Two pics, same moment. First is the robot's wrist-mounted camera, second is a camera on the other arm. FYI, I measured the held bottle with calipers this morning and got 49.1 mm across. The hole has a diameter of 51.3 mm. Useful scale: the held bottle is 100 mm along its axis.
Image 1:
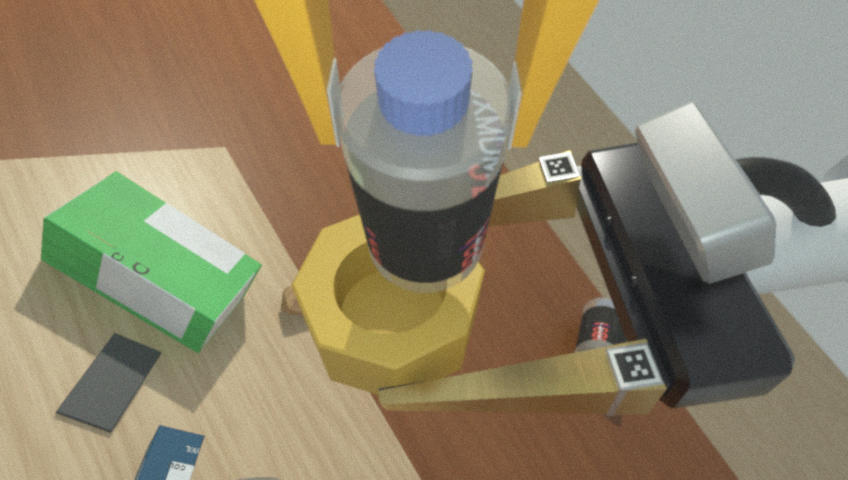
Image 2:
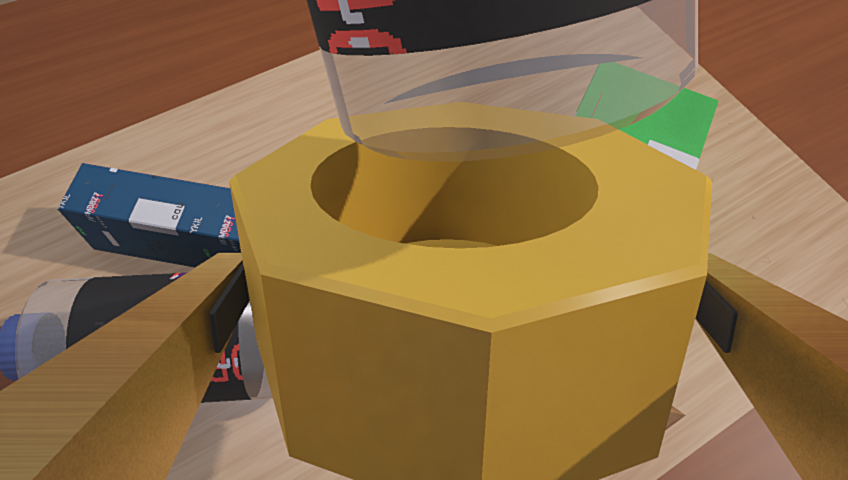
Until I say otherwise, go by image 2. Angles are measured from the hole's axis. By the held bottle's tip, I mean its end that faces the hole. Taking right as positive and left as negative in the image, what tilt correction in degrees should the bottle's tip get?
-12°
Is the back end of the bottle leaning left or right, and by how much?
Left, 12°
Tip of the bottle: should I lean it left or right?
Left.
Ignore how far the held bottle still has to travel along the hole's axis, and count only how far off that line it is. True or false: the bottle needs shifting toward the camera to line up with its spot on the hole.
False
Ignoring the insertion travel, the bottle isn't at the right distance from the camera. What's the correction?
Move it farther from the camera.
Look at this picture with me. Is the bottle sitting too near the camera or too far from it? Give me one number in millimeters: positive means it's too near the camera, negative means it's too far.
+15.7 mm
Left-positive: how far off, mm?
-8.7 mm
